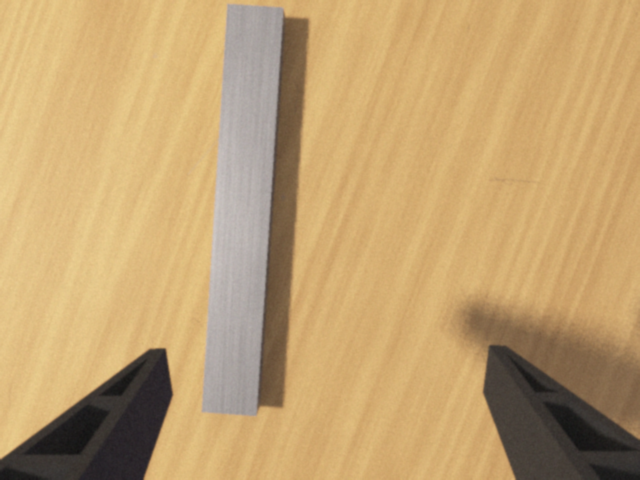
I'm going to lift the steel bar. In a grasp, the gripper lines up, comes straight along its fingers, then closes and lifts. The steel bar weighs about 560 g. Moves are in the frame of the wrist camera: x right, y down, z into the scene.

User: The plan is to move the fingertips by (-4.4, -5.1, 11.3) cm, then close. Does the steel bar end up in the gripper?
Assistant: Yes

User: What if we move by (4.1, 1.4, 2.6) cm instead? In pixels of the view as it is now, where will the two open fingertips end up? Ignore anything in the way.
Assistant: (324, 395) and (589, 393)

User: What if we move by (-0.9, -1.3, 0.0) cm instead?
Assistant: (134, 323) and (449, 319)

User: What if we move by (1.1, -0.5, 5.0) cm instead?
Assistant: (241, 322) and (469, 319)

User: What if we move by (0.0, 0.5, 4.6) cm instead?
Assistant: (209, 351) and (442, 349)
